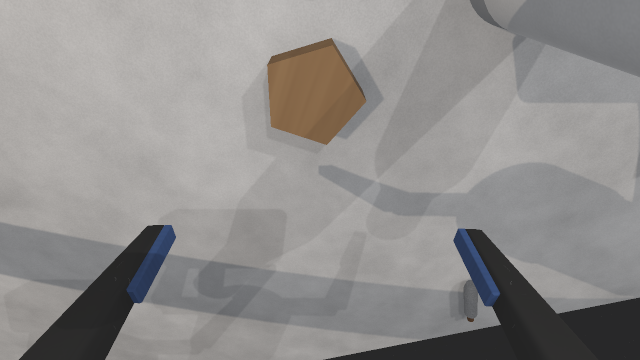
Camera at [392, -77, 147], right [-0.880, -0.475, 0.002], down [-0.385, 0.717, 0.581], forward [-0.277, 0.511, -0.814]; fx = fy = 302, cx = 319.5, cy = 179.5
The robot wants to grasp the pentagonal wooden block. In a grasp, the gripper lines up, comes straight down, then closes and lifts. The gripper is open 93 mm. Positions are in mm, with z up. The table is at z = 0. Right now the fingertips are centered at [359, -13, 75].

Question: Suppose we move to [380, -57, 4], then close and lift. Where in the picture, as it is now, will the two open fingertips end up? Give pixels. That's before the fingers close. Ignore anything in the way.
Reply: [213, 31] and [430, 35]

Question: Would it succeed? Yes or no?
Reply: No
